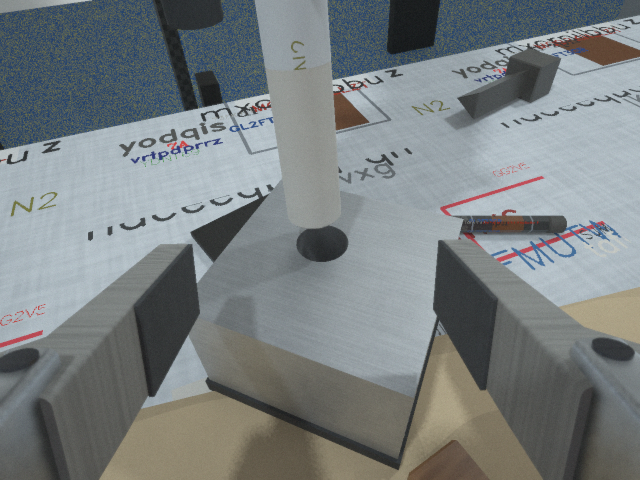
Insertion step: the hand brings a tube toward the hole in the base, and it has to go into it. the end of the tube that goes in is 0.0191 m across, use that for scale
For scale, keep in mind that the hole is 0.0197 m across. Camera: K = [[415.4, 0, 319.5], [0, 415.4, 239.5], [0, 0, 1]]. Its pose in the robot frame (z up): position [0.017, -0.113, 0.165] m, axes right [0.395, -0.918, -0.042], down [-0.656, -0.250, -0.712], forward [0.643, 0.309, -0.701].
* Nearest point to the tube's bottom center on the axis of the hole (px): (321, 219)
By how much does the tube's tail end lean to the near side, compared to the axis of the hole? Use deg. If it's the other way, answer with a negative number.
-10
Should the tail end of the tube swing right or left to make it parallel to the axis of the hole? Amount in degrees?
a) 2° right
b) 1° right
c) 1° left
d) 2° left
a
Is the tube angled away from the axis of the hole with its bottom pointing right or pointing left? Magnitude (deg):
Right, 2°
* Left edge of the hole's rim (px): (296, 244)
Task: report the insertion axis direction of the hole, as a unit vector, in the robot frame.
[0.00, 0.00, -1.00]
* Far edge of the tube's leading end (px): (314, 203)
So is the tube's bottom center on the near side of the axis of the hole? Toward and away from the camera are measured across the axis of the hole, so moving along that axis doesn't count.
No
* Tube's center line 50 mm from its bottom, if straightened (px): (305, 78)
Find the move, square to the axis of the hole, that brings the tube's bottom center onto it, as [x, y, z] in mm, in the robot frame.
[-0.9, -2.8, 0.0]
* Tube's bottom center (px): (314, 215)
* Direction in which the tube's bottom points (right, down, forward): [0.09, 0.82, 0.57]
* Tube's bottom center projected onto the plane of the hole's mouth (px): (316, 239)
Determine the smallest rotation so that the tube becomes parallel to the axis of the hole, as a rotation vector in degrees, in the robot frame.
[6, -8, 0]
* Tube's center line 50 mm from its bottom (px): (298, 69)
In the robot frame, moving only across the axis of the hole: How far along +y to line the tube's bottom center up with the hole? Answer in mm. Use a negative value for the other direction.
-3
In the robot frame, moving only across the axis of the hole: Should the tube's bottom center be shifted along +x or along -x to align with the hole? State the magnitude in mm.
-x, 1 mm
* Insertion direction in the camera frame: [0.04, 0.71, 0.70]
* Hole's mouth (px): (322, 242)
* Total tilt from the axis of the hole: 10°
